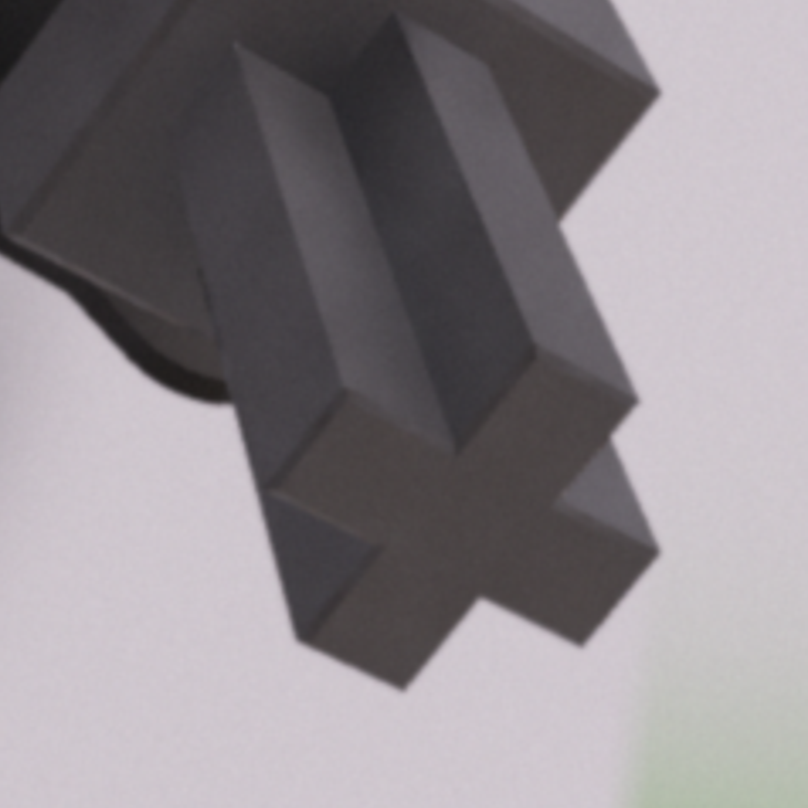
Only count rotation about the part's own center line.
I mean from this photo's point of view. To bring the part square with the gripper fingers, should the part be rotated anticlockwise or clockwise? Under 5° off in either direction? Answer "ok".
Anticlockwise
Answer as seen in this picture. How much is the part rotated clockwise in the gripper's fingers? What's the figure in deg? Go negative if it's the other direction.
13
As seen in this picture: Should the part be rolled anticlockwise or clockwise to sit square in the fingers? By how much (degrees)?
Anticlockwise, 13°
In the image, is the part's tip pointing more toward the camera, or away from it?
Toward
